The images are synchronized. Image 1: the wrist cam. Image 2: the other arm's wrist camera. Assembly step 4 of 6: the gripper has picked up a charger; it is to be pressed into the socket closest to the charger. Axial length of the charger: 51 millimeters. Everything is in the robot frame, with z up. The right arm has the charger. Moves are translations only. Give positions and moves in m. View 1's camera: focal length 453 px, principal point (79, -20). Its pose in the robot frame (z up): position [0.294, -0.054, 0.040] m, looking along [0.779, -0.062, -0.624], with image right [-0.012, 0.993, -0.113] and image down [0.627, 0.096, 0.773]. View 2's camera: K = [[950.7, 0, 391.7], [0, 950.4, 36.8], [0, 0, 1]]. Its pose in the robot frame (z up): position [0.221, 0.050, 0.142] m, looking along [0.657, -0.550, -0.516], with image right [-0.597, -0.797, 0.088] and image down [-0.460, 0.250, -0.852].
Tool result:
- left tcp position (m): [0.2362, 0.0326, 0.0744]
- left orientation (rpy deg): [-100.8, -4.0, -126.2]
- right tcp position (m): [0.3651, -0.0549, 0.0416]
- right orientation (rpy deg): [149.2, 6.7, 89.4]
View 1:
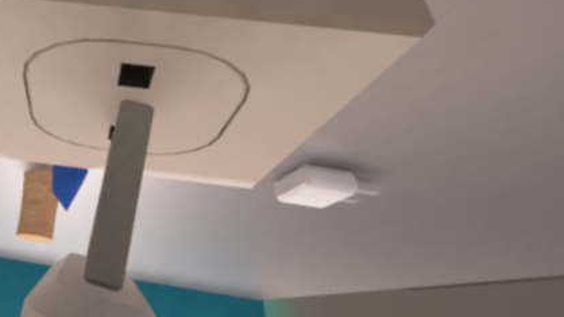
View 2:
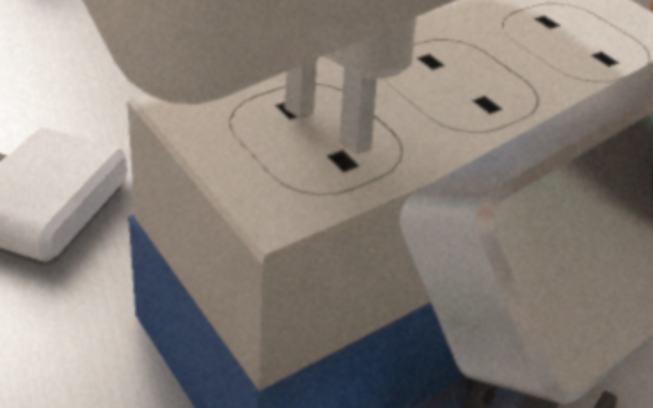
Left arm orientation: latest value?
[-100.8, -4.0, -126.2]
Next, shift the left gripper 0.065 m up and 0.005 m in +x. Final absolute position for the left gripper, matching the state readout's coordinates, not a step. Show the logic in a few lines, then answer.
Now at [0.2362, 0.0326, 0.0744]
Move by [0.0050, 0.0000, 0.0650]
x: 0.2362 + 0.0050 = 0.2412
y: 0.0326 + 0.0000 = 0.0326
z: 0.0744 + 0.0650 = 0.1394
So: [0.2412, 0.0326, 0.1394]
